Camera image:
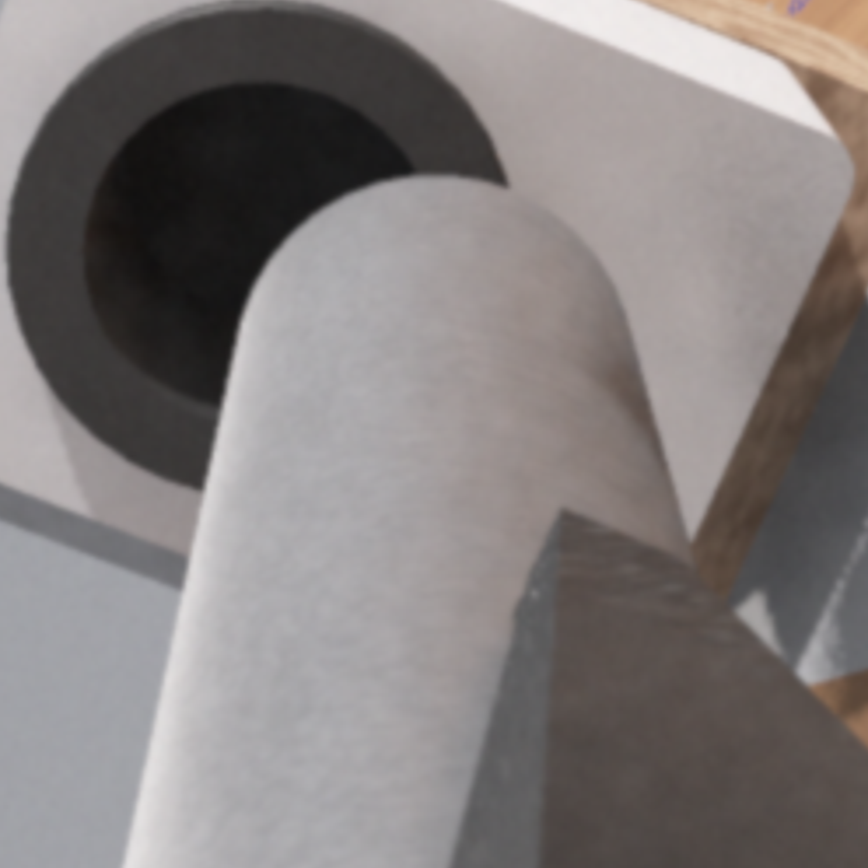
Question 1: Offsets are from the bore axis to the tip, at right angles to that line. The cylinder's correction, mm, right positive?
-15.1 mm

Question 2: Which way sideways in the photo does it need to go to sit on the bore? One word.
left
